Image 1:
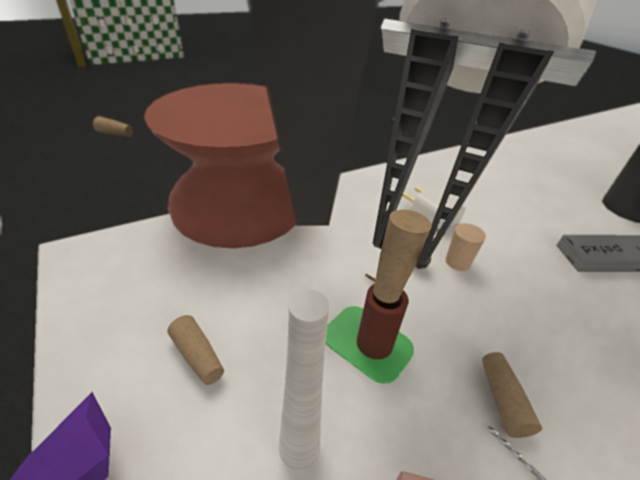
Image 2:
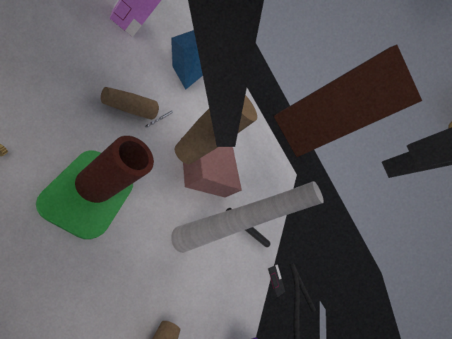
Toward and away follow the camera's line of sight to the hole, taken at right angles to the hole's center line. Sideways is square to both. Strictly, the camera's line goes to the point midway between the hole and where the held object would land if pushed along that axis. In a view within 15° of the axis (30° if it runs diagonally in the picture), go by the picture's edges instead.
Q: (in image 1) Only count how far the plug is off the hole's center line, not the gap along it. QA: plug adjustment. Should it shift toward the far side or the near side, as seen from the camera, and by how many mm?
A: Far side, 17.2 mm
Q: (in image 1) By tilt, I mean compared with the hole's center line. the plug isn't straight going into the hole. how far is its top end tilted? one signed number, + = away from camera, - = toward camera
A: +6°
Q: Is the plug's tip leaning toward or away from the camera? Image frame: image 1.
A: It's leaning toward the camera.
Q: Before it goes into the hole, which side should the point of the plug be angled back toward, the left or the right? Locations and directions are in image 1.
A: It should be angled back toward the right.
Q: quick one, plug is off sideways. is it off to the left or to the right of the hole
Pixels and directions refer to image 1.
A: to the left
